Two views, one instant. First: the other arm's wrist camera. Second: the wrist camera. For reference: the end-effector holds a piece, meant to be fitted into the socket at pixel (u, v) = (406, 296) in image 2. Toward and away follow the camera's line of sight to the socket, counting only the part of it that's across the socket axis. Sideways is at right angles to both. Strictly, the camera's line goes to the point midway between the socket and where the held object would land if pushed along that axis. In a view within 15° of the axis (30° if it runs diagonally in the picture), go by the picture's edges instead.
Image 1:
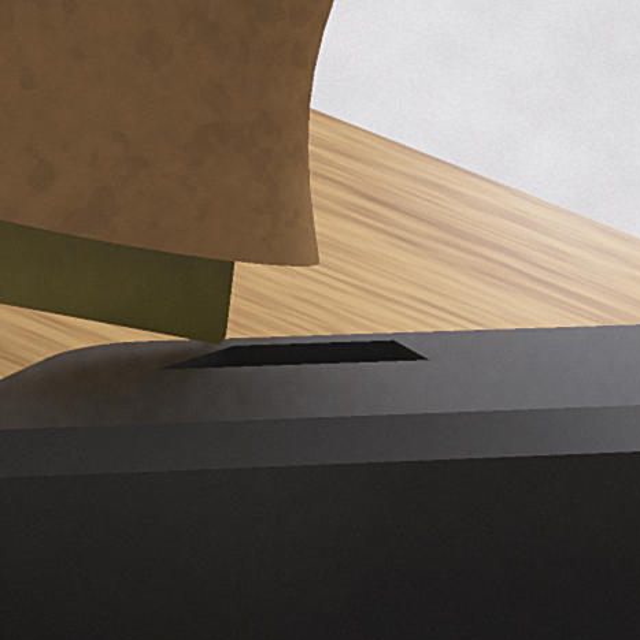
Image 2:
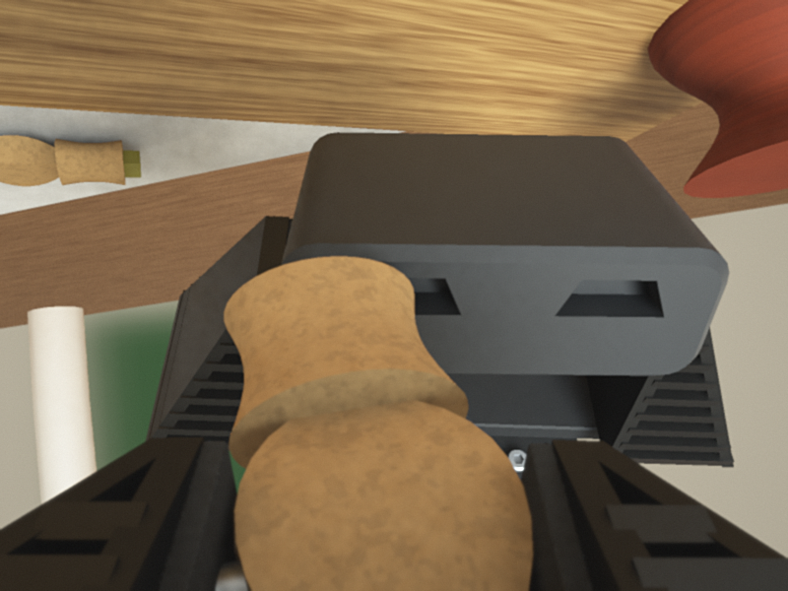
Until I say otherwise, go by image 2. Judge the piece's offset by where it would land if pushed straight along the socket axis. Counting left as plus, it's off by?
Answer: 13.0 mm
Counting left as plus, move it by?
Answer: -13.0 mm
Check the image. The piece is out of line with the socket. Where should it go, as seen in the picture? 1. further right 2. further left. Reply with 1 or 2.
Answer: 1
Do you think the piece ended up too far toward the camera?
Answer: Yes
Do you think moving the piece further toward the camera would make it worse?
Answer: Yes
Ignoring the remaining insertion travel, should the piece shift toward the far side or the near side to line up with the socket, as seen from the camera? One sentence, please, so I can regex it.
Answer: It should shift toward the far side.
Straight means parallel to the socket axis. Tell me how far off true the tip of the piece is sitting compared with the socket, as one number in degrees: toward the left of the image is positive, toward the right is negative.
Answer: 13°
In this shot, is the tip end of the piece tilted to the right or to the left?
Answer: It's tilted to the left.
